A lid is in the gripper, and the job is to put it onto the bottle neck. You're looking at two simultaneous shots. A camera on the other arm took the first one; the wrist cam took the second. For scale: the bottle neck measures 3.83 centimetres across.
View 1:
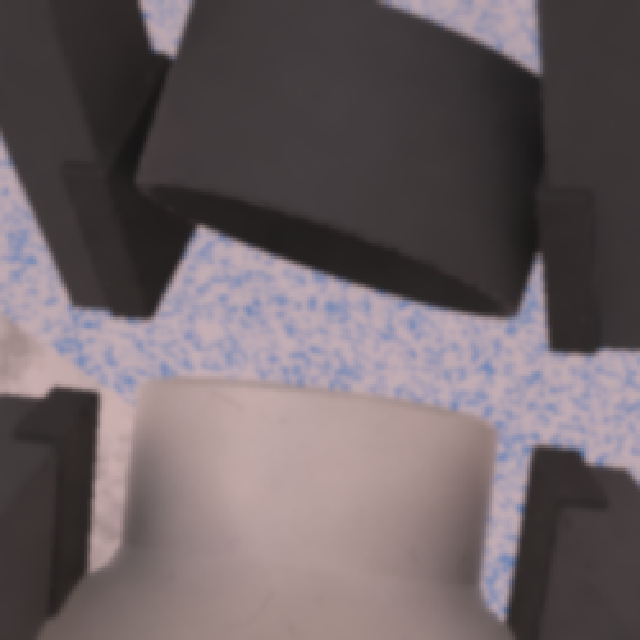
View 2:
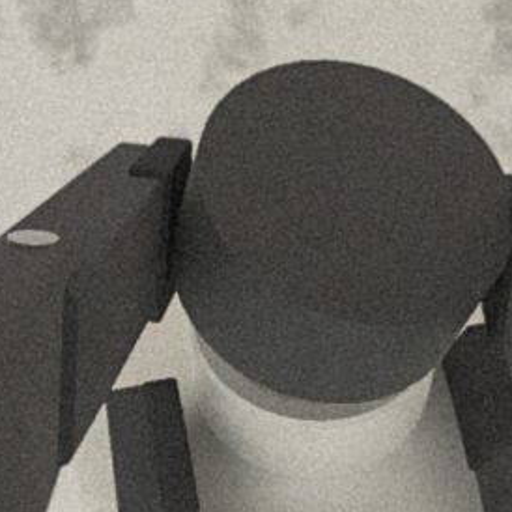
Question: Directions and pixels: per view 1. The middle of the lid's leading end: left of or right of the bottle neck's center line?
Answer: Left
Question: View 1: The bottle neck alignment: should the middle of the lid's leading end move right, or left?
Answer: Right
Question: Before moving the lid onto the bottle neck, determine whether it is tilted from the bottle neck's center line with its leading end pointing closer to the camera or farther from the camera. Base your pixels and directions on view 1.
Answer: Farther
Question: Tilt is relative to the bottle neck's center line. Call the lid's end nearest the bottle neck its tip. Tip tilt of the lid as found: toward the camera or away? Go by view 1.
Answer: As found, the tip is tilted 3° away from the camera.
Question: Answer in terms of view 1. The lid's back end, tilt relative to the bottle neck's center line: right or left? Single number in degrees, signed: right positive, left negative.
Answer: +12
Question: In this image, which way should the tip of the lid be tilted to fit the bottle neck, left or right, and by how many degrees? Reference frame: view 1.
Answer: Right, 12 degrees
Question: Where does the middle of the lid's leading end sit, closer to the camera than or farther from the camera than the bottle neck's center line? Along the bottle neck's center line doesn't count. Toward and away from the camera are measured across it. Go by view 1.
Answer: Closer
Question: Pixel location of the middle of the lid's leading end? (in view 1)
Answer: (328, 253)
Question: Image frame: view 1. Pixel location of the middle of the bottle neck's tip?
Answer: (319, 405)
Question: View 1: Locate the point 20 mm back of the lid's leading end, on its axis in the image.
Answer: (389, 64)
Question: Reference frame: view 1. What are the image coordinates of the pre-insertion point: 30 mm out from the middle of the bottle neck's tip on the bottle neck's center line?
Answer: (352, 118)
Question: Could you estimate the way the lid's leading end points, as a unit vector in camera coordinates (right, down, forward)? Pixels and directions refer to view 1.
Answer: [-0.31, 0.95, 0.08]
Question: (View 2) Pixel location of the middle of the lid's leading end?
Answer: (320, 271)
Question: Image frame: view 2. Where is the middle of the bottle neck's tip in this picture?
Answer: (316, 312)
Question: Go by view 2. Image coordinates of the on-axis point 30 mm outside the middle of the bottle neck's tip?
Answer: (327, 186)
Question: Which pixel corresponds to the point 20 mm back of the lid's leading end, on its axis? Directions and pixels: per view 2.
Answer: (361, 184)
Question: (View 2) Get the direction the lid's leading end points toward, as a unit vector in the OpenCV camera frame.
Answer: [-0.29, 0.54, 0.79]
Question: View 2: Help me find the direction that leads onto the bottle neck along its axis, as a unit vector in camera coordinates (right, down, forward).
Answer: [-0.09, 0.56, 0.82]
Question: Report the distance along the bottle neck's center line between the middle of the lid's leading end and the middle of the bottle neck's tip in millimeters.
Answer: 15.3 mm
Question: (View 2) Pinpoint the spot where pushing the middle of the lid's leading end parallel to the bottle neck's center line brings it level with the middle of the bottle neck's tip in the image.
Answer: (315, 330)
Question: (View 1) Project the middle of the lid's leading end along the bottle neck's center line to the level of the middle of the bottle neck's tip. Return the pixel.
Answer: (311, 401)
